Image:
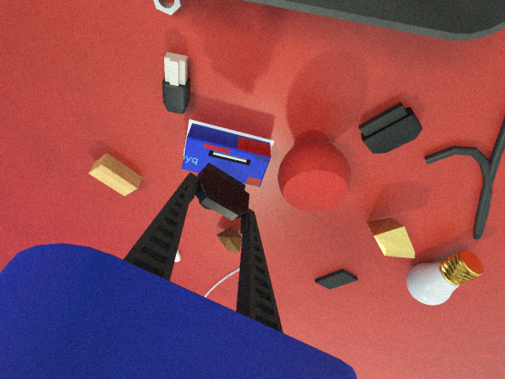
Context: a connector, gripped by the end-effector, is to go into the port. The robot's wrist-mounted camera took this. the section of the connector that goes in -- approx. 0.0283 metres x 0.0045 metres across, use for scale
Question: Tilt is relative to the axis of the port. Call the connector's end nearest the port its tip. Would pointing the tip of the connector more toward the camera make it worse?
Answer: Yes
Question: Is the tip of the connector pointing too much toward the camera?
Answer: Yes
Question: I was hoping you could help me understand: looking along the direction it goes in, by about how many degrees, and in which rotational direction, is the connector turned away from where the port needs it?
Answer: 23° clockwise
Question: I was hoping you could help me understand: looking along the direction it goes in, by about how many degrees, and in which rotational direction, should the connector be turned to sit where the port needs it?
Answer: 23° counterclockwise
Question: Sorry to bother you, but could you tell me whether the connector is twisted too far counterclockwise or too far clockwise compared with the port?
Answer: Clockwise
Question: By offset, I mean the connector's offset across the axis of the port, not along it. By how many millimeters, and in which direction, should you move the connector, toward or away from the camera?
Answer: 1 mm toward the camera
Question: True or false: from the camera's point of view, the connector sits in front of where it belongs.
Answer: False
